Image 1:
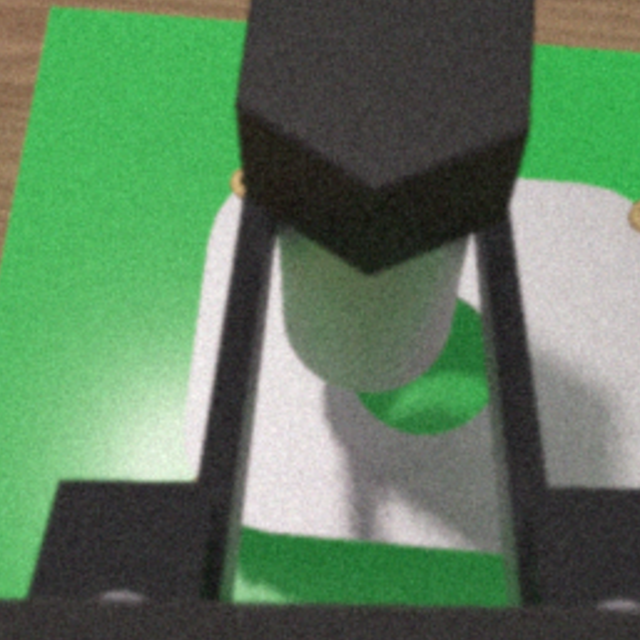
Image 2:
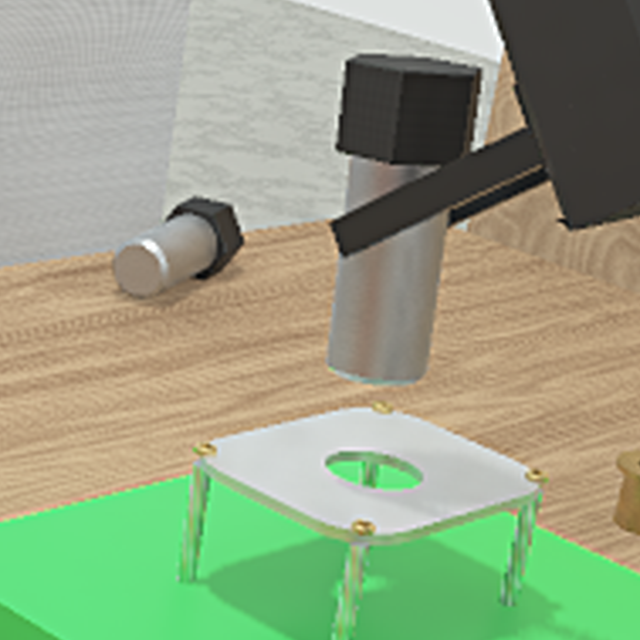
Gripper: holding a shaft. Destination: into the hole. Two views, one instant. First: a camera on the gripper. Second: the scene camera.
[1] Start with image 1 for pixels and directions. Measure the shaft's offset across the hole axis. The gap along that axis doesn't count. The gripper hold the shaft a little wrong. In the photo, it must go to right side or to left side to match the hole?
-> Right side
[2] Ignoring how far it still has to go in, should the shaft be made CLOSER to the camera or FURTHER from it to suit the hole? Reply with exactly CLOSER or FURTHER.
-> FURTHER
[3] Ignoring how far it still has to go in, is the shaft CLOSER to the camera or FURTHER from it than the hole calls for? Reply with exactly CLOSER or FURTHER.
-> CLOSER
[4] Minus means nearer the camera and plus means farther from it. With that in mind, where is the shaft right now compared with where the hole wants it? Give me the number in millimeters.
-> -2 mm
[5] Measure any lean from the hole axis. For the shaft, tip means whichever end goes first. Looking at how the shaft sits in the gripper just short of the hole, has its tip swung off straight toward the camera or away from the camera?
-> Its tip has swung 5° toward the camera.
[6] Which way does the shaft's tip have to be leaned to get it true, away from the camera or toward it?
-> Away
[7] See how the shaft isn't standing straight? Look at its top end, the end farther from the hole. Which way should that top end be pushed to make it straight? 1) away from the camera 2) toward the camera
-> 2
